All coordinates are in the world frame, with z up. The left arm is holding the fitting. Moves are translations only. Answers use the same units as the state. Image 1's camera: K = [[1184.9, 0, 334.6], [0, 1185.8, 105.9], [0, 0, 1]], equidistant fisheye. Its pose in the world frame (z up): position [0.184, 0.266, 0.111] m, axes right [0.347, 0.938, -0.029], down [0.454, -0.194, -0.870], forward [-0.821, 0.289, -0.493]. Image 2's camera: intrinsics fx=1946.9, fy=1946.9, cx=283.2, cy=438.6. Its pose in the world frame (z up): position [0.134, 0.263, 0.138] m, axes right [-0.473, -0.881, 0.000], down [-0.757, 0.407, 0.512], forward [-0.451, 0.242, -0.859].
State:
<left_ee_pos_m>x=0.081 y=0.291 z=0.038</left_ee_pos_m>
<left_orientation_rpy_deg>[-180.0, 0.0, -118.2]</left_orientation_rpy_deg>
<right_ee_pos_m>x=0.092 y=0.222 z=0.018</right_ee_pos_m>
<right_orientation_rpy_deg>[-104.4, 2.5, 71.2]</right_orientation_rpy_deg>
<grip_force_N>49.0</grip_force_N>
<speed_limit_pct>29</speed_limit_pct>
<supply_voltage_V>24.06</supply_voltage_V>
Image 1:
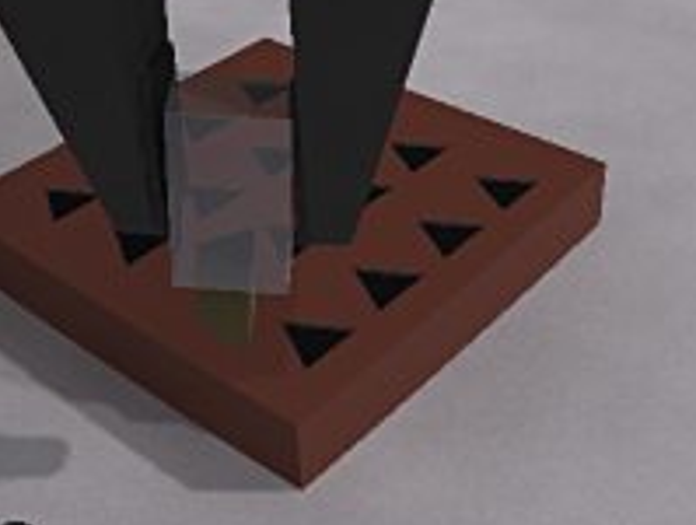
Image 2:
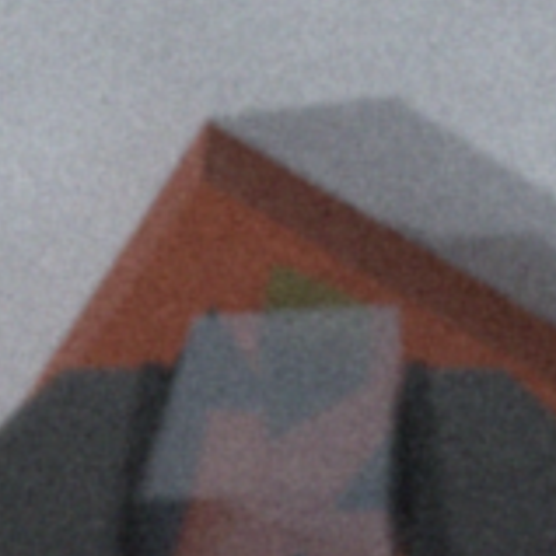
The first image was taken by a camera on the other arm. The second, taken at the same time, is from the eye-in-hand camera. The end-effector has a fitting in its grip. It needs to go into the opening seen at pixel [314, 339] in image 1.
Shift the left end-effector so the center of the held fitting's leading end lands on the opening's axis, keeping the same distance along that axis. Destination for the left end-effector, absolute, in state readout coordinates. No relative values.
x=0.075 y=0.303 z=0.038
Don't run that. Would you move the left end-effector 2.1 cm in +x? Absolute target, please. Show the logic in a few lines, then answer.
Now at x=0.081 y=0.291 z=0.038
Move by x=0.021 y=0.000 z=0.000
x: 0.081 + 0.021 = 0.102
y: 0.291 + 0.000 = 0.291
z: 0.038 + 0.000 = 0.038
So: x=0.102 y=0.291 z=0.038
